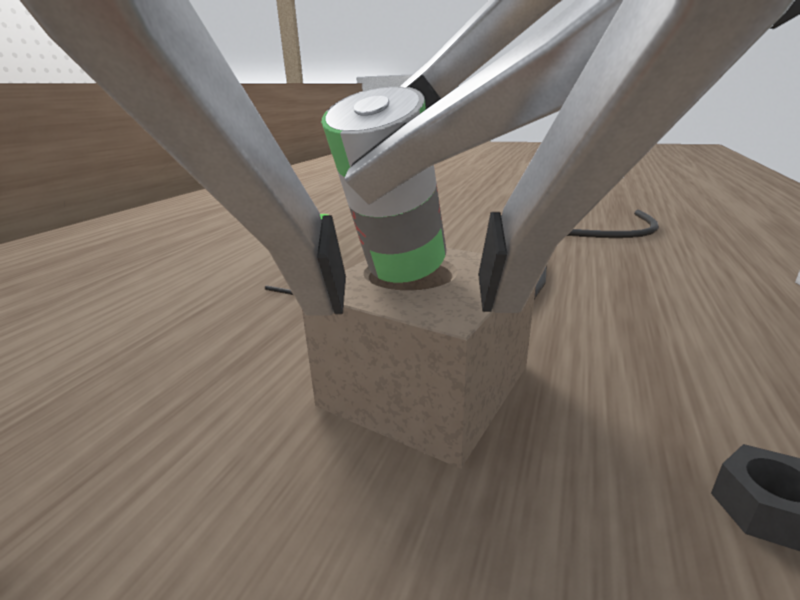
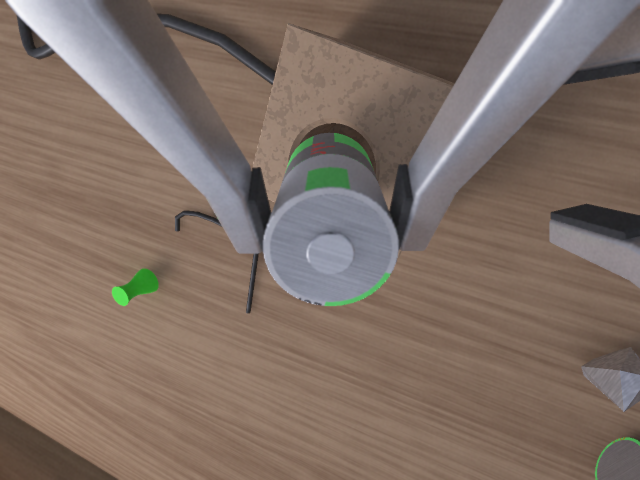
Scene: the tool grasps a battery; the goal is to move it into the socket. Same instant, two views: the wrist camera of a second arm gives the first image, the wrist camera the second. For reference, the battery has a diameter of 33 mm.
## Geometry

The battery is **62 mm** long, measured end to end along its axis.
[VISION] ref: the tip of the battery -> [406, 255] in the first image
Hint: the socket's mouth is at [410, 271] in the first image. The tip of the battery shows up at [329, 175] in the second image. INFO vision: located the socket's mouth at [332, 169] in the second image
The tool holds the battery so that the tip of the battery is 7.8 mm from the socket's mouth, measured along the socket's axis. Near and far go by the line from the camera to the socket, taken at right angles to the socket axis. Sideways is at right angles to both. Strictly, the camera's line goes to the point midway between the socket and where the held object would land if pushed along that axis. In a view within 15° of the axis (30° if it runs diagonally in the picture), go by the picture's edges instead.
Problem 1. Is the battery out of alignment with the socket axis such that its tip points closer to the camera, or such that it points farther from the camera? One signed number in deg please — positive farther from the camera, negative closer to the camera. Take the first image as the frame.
20
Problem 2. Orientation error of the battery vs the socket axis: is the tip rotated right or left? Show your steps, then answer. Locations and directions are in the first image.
Tip at [406, 255]
50 mm back along its center line: [379, 140]
If it were straight, that would be at [403, 124]
The difference has a component of 23.1 px left
At about 2.88 px/mm, that's 23.1 / 2.88 = 8.0 mm
Its back end leans asin(8.0 / 50) = 9° that way, so its tip points right
=> right
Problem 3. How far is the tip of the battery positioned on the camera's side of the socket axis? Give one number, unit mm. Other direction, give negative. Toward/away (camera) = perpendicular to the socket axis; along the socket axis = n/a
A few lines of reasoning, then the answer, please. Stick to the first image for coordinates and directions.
The first image: tip at [406, 255], socket at [410, 271]
The second image: tip at [329, 175], socket at [332, 169]
Let g be the gap along the axis, d the offset away from the first image's camera, and s the offset to the right in the first image
s ≈ -1.4 mm
In the first image it looks 6.6 mm out along the axis: 0.93 g + 0.37 d = 6.6
In the second image it looks 2.0 mm out along the axis: 0.4 g + 0.87 d - 0.29 s = 2.0
Solving: g = 7.8 mm, d = -1.8 mm
=> 1.8
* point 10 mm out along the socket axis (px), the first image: [409, 248]
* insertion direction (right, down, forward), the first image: [0.03, 0.90, 0.43]
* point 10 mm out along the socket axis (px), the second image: [322, 173]
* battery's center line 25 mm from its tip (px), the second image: [329, 199]
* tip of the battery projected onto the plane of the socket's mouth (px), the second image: [336, 172]
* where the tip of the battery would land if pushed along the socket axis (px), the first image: [406, 272]
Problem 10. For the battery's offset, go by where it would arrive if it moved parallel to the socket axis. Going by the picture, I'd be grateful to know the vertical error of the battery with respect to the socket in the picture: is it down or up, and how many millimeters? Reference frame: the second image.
Down, 1.9 mm
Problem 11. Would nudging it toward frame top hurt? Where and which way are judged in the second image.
No
